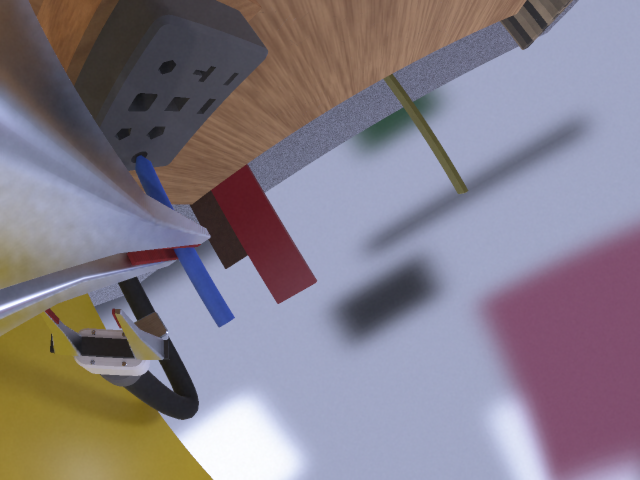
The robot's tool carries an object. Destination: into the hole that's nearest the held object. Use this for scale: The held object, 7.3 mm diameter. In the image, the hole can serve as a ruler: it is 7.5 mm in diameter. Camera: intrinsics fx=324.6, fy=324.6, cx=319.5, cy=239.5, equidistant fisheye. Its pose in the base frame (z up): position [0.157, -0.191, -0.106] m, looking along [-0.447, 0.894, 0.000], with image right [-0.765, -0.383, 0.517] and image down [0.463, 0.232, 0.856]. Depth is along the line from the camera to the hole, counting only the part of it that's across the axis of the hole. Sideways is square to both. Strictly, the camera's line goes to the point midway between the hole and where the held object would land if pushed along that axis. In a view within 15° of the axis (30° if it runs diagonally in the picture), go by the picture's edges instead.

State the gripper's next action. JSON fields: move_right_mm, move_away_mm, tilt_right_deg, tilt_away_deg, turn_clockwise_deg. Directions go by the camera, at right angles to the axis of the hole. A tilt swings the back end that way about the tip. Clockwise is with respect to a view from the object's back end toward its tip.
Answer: {"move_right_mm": 0.0, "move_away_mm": 0.1, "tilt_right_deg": 0, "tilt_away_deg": 0, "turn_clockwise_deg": 0}
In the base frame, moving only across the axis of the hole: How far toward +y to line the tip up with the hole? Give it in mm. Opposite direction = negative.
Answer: 0
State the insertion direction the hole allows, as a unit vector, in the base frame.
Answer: [0.00, 0.00, -1.00]
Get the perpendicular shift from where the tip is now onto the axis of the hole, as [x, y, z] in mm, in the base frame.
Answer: [0.0, 0.1, 0.0]
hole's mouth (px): (139, 157)
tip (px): (139, 157)
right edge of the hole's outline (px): (147, 153)
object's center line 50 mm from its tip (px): (193, 266)
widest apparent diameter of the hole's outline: 18 px
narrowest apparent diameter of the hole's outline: 9 px
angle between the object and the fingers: 90°
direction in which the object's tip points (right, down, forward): [-0.52, -0.86, 0.00]
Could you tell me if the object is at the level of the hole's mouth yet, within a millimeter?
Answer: yes
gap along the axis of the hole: 0 mm
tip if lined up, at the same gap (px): (139, 157)
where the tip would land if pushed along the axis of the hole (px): (139, 157)
